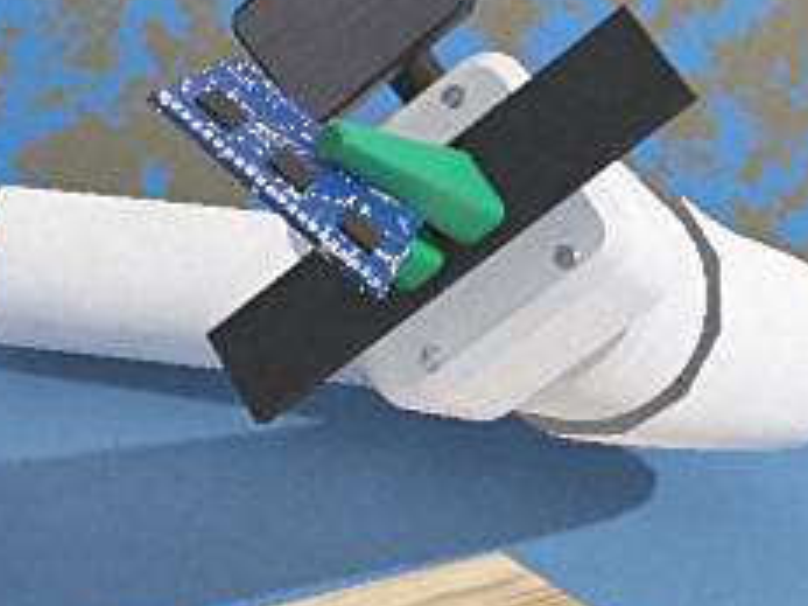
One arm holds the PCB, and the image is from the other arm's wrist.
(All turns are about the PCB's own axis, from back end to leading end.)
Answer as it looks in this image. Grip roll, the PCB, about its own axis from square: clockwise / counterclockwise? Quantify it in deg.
counterclockwise, 10 deg

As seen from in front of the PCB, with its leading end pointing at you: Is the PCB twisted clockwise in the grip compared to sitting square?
no
